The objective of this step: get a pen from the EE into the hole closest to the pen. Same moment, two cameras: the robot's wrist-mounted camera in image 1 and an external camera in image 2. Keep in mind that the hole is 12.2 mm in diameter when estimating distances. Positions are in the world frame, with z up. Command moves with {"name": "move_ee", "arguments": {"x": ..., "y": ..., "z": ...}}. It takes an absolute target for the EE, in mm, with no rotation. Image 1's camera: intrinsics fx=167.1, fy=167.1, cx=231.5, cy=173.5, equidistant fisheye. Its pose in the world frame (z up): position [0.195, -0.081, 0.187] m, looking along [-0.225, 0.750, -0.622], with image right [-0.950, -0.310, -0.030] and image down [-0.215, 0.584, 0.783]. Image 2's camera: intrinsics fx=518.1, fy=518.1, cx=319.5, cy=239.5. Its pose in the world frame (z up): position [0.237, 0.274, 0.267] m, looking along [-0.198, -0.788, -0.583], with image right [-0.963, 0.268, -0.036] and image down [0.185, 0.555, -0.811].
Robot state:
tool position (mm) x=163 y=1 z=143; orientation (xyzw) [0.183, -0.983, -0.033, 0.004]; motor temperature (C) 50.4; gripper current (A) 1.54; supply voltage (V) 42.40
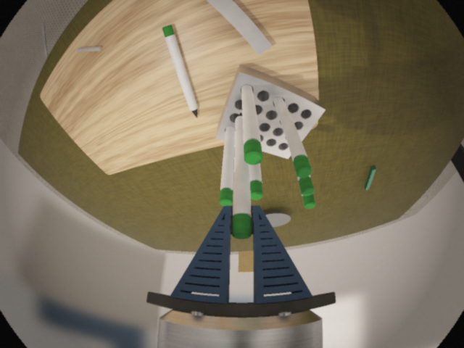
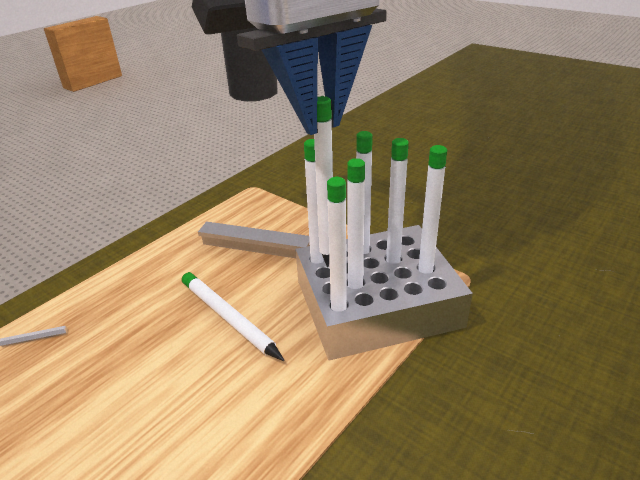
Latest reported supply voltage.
42.40 V
